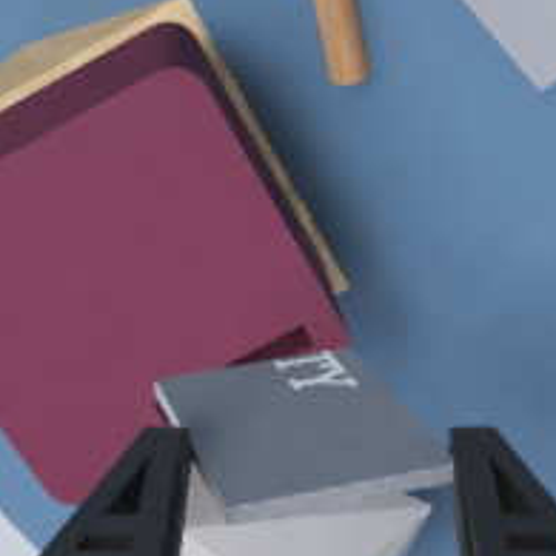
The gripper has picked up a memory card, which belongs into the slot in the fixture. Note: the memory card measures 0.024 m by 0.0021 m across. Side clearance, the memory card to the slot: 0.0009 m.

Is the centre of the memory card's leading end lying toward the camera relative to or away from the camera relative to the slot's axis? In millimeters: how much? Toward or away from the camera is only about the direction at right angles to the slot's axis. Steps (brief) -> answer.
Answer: Leading end at (254, 370), slot at (234, 375)
Gap along the axis ≈ 41.9 mm
Pushed straight in, it lands at (230, 245)
Its miss has a component of 128.6 px toward the camera
Scale that way ≈ 6.15 px/mm
Offset = 128.6 / 6.15 = 20.9 mm
Answer: Toward, 20.9 mm

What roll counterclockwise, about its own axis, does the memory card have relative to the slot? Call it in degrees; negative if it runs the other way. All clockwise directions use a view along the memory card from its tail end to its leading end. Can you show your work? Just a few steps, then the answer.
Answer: Across its leading end, its midline runs from (155, 387) to (349, 354)
Matched to the slot, that would run from (168, 425) to (338, 315)
So it's rolled about 26° clockwise
Answer: -26

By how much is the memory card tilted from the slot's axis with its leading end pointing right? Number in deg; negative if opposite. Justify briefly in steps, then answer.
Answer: Leading end at (254, 370)
30 mm back along its center line: (339, 485)
If it were straight, that would be at (278, 501)
The difference has a component of 62.5 px right
At about 10.05 px/mm, that's 62.5 / 10.05 = 6.2 mm
Its tail end leans asin(6.2 / 30) = 12° that way, so its leading end points left
Answer: -12
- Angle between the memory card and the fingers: 22°
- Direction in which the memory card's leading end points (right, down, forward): [-0.32, -0.39, 0.86]
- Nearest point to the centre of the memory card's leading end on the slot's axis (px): (257, 521)
